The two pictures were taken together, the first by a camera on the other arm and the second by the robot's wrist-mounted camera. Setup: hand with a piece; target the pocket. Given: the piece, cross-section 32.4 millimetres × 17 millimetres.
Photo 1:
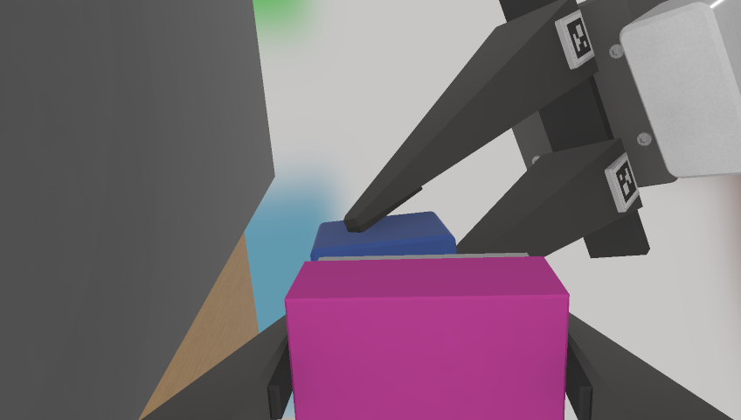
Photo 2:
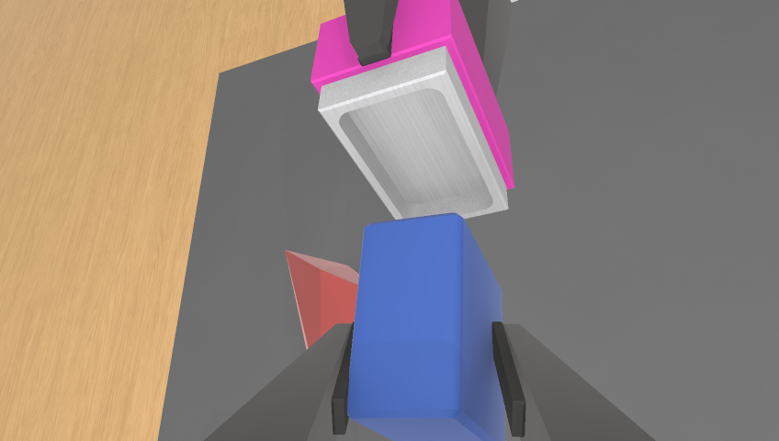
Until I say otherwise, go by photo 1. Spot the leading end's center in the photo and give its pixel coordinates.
(386, 279)

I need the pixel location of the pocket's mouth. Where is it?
(423, 311)

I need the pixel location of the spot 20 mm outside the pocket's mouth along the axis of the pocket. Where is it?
(421, 274)

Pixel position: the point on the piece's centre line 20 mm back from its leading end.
(382, 256)

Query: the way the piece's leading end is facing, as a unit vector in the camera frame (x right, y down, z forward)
[0.03, 0.17, -0.98]

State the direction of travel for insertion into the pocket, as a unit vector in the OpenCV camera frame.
[-0.07, 0.25, -0.97]

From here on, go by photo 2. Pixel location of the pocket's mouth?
(421, 165)

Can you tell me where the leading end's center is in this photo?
(438, 258)

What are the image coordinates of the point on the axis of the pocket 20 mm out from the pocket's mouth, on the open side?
(420, 254)

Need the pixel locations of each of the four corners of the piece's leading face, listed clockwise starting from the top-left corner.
(368, 223), (456, 211), (497, 287), (425, 292)

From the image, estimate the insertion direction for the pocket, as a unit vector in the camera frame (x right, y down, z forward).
[0.04, -0.80, 0.59]

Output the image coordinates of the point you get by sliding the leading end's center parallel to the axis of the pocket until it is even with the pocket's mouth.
(438, 189)

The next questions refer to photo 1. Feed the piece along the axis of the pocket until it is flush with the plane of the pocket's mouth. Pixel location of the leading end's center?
(382, 309)

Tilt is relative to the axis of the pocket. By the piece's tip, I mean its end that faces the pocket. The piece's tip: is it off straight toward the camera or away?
Toward, by 5°.

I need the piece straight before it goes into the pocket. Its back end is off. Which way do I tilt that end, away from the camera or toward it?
Toward the camera.

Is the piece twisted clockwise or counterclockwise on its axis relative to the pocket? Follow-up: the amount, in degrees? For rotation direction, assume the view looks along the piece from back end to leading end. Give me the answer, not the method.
3° clockwise

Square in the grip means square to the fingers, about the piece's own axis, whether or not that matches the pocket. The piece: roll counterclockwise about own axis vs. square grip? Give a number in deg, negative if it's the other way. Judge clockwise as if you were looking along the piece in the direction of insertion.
18

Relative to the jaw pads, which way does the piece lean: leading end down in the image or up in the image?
Up

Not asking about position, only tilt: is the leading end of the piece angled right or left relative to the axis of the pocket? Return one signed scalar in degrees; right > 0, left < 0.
6
